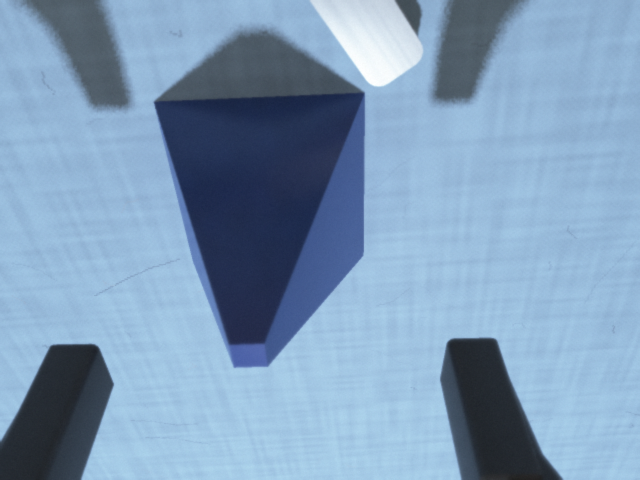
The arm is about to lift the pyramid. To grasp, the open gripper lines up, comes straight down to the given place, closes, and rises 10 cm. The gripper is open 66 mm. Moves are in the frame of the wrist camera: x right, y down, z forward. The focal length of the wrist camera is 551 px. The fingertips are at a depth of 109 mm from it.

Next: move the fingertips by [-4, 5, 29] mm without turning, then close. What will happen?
The fingers miss it, and close on air.

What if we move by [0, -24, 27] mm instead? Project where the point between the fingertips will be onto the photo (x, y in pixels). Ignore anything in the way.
[282, 241]

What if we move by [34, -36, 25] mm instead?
[422, 189]
